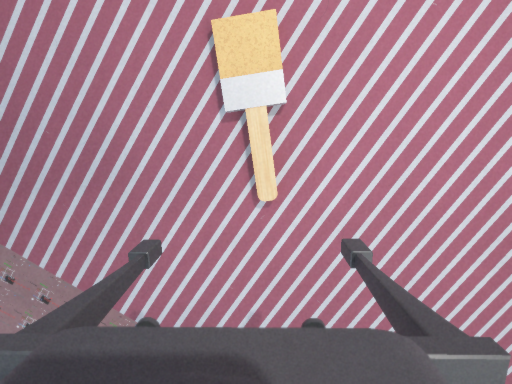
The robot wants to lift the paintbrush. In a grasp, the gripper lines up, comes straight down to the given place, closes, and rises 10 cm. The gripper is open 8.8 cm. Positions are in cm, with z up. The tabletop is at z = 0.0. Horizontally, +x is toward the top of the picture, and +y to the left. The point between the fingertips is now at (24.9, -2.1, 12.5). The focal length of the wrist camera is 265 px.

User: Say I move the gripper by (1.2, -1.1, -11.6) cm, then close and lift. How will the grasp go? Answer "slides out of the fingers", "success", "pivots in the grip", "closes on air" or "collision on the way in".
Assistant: success
